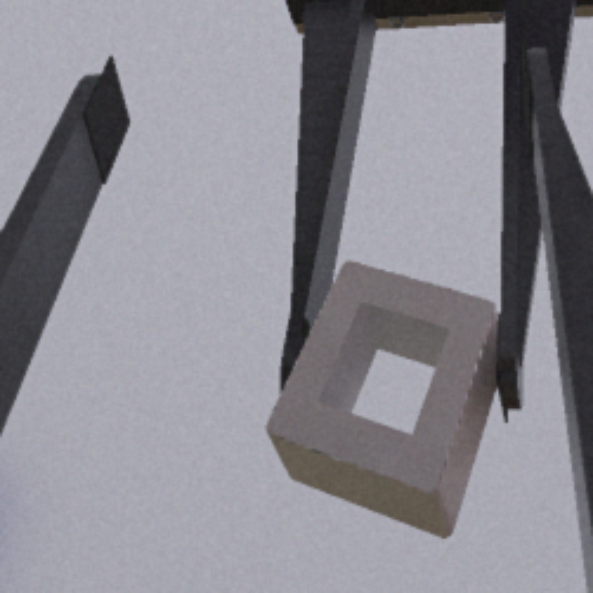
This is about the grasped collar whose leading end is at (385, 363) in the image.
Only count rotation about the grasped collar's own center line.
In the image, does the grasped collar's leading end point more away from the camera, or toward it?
Toward

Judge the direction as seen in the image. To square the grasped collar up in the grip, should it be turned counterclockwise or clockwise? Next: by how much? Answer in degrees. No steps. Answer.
Counterclockwise, 17°

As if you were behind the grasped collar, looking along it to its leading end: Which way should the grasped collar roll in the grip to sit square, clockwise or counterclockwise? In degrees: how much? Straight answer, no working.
Clockwise, 17°

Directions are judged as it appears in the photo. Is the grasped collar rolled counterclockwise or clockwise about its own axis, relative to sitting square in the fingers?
Clockwise
